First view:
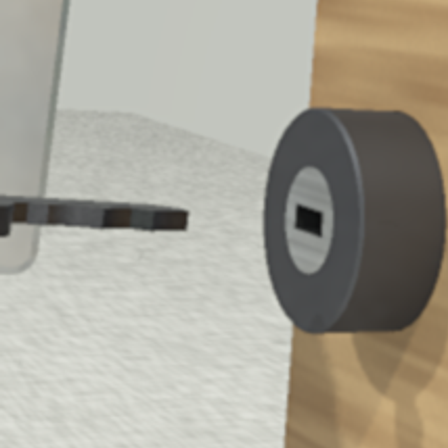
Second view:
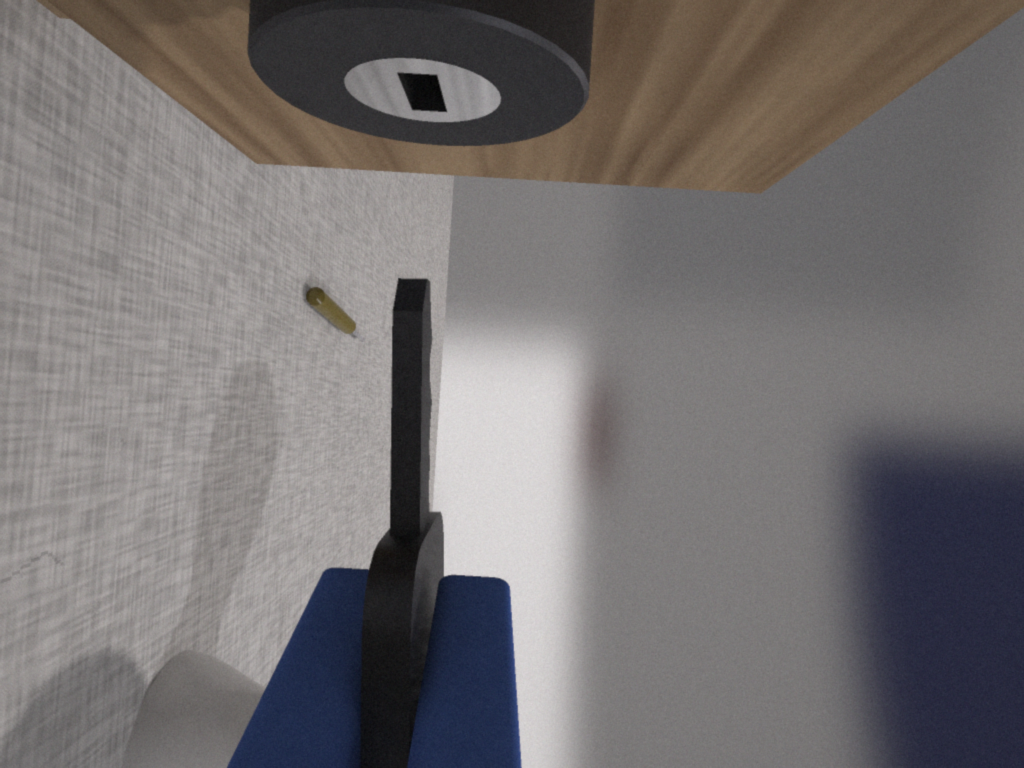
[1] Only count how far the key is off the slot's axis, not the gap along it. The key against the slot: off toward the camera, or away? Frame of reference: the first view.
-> toward the camera
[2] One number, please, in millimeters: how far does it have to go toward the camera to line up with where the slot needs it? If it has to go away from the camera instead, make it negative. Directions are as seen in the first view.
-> -0.7 mm
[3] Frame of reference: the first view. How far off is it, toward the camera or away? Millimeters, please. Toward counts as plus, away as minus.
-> +0.7 mm
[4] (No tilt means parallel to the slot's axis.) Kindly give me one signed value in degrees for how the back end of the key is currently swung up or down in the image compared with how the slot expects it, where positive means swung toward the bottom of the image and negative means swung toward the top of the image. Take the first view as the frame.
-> -3°
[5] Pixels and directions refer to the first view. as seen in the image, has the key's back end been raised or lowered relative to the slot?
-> it's been raised.
